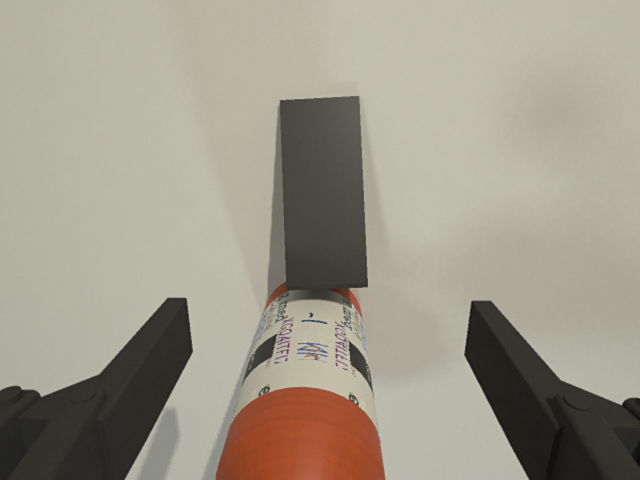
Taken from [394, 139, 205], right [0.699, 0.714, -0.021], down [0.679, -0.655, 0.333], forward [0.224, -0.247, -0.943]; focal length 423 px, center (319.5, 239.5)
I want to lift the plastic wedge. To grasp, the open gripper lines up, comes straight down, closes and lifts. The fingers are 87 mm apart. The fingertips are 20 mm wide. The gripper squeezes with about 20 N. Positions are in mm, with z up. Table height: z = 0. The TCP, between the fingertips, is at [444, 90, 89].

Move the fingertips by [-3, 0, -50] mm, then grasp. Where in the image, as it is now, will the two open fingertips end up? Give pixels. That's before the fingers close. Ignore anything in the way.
[220, 259] and [426, 260]

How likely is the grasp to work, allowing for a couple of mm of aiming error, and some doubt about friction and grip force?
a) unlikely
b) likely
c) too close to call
a

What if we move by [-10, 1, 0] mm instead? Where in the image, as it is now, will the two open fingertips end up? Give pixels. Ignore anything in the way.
[167, 303] and [449, 306]

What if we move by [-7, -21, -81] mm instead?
[201, 258] and [374, 259]

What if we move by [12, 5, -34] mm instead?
[247, 292] and [470, 294]

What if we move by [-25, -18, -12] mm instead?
[112, 293] and [368, 295]

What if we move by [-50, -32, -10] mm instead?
[21, 274] and [284, 276]

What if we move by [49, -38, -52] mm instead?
[251, 382] and [433, 385]

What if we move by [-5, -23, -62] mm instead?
[191, 278] and [379, 280]

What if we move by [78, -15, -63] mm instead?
[328, 376] and [501, 378]
